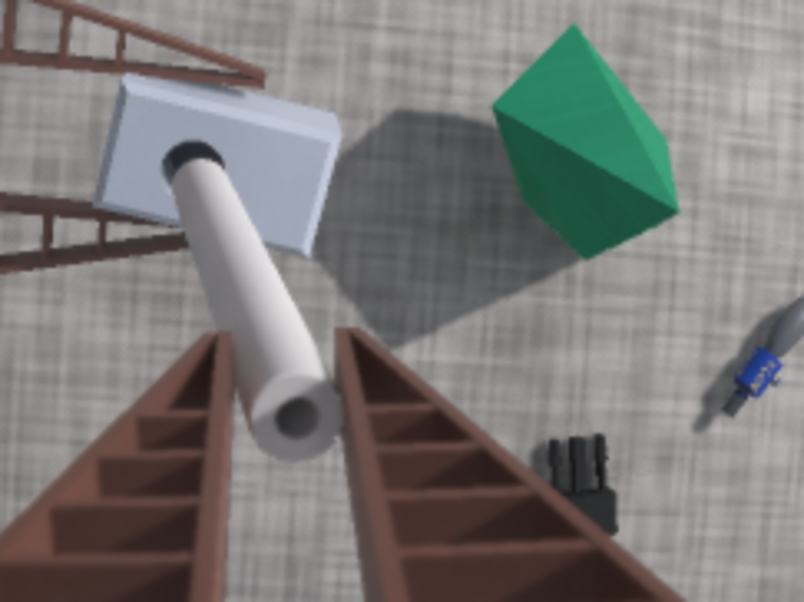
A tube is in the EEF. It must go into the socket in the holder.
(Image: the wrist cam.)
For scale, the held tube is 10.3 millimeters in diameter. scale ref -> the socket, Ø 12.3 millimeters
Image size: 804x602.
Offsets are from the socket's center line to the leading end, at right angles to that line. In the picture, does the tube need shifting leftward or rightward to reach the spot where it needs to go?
It needs shifting leftward.
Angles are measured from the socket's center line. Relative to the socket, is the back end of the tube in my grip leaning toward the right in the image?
Yes
